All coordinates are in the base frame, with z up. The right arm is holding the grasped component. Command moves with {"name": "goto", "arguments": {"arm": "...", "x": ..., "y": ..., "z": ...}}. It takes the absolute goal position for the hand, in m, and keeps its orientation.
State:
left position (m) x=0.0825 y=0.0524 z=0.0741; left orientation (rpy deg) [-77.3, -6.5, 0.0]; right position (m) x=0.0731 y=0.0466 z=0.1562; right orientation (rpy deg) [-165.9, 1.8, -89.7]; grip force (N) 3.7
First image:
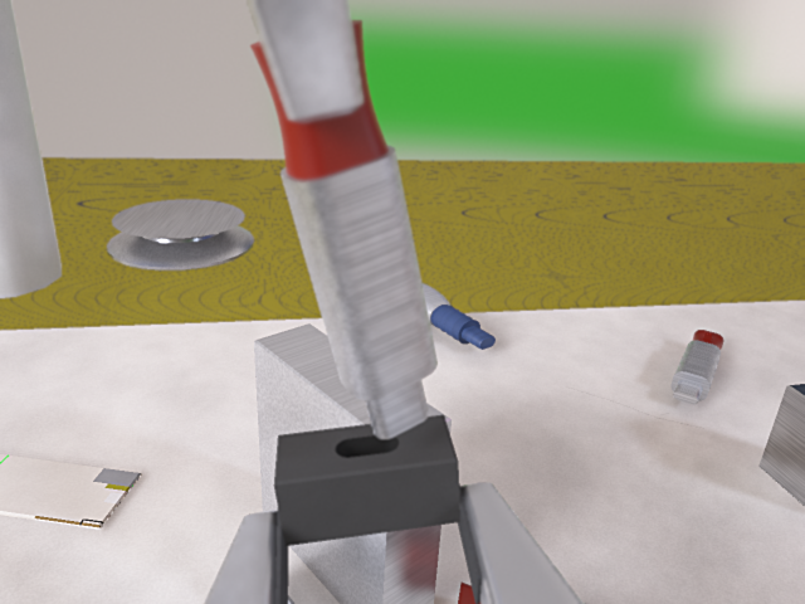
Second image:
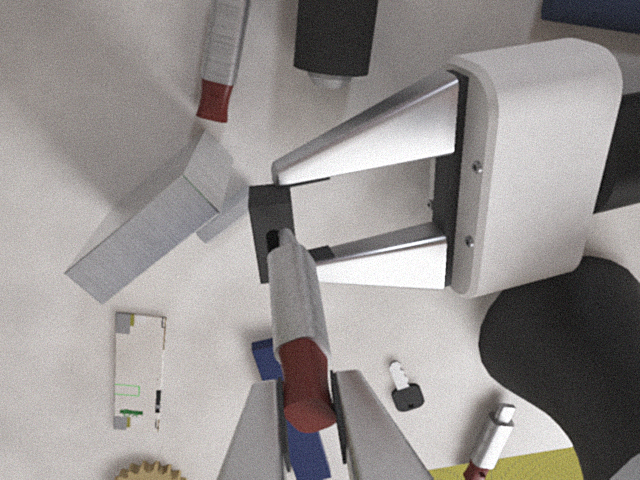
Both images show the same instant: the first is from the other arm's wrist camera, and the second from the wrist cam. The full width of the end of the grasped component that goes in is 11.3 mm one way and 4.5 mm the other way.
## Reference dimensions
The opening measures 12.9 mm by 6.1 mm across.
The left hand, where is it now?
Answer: x=0.0825 y=0.0524 z=0.0741
